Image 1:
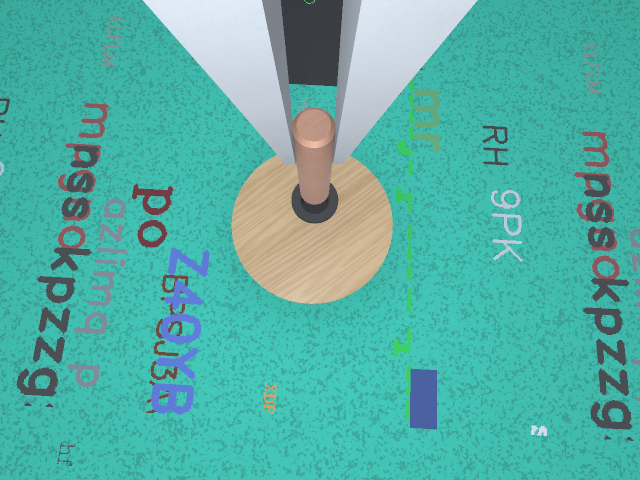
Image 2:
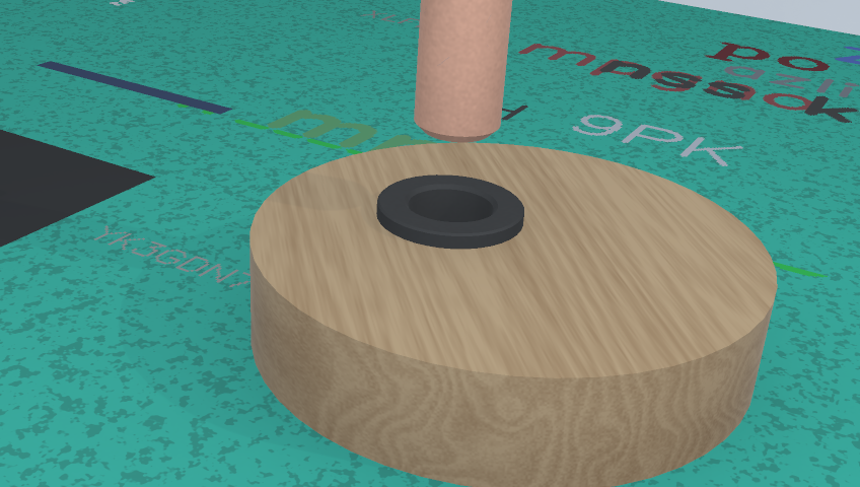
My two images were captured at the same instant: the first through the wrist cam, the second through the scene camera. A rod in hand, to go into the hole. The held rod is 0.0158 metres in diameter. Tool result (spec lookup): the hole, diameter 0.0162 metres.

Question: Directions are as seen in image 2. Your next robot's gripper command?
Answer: It's lined up and straight, so slide it straight in.
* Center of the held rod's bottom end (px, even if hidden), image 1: (314, 191)
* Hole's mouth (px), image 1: (314, 199)
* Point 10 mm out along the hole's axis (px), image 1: (314, 194)
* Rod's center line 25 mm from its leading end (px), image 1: (314, 175)
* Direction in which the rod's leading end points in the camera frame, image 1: [-0.01, 0.19, 0.98]
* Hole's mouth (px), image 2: (451, 202)
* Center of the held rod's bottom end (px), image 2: (456, 130)
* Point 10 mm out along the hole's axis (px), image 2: (454, 152)
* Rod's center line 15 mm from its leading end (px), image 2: (462, 50)
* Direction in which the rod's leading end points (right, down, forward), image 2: [-0.06, 0.90, 0.44]
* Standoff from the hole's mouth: 14 mm
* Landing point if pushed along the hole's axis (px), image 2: (451, 202)
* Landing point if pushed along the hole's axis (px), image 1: (314, 199)
